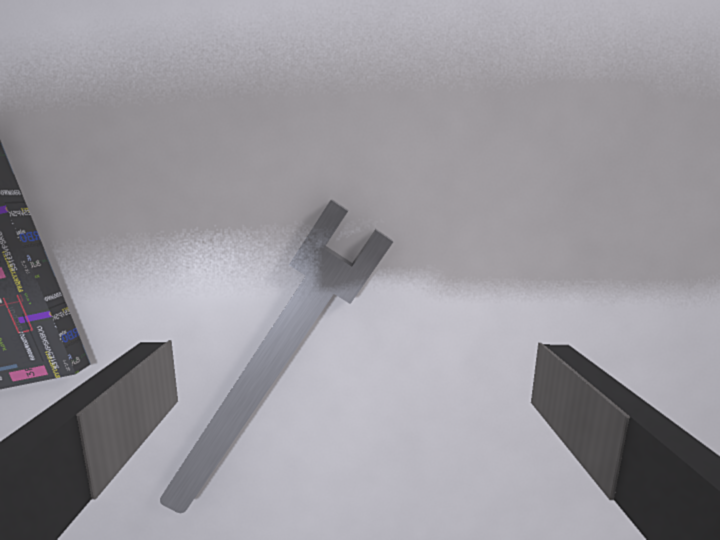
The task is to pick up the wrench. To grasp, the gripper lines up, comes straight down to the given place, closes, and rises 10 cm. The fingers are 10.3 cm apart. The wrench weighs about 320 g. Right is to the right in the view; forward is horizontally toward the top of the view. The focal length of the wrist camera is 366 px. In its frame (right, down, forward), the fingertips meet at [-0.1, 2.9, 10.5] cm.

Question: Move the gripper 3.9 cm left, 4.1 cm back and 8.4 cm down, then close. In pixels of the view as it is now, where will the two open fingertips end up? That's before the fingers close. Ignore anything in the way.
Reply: [186, 364] and [380, 365]

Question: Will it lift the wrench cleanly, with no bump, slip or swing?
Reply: No.

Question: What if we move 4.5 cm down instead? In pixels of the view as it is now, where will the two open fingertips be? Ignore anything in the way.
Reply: [229, 317] and [482, 318]

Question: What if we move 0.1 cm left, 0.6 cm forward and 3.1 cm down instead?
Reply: [211, 313] and [491, 315]

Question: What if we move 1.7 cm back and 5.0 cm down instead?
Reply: [236, 349] and [475, 351]

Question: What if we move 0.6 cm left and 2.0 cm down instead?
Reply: [186, 342] and [489, 344]
